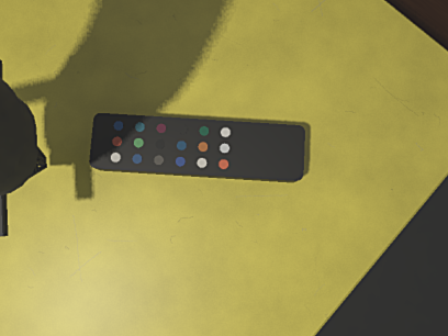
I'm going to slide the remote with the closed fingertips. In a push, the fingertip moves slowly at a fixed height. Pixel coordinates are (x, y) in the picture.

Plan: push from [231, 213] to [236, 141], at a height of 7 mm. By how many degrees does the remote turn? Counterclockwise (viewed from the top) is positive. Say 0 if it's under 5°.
23
